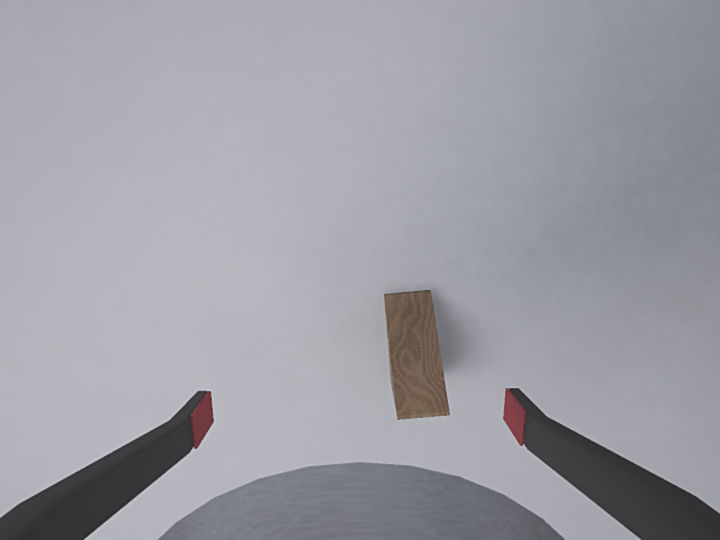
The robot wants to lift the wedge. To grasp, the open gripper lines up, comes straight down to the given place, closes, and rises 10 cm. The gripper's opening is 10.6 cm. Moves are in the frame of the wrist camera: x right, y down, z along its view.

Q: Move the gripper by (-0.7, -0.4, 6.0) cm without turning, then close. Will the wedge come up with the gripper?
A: Yes
